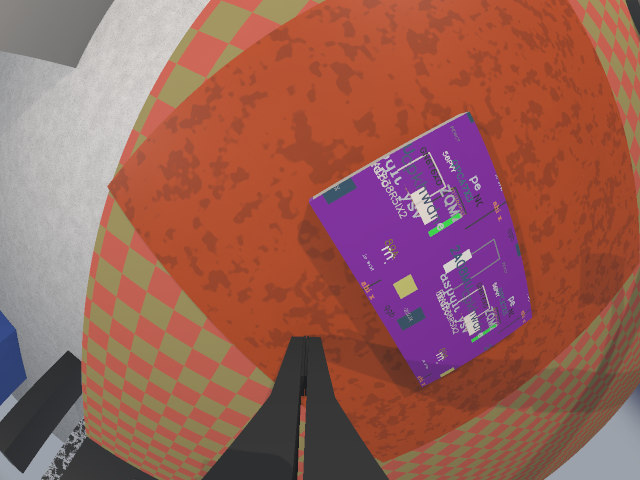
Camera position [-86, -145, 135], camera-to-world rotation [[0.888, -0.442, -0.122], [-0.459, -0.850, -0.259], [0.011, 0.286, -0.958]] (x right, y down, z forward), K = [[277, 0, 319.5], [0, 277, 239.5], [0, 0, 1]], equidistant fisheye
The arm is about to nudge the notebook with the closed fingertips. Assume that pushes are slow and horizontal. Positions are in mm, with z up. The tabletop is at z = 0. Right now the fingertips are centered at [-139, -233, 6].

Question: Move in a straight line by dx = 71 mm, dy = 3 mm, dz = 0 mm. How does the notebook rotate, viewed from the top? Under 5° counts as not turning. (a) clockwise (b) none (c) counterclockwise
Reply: b

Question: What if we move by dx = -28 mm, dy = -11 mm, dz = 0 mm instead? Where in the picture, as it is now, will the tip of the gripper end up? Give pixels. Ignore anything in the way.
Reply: [276, 372]

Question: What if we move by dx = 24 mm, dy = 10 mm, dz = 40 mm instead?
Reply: [341, 365]

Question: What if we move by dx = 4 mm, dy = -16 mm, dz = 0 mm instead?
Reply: [324, 361]

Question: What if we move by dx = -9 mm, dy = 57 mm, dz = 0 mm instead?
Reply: [239, 272]
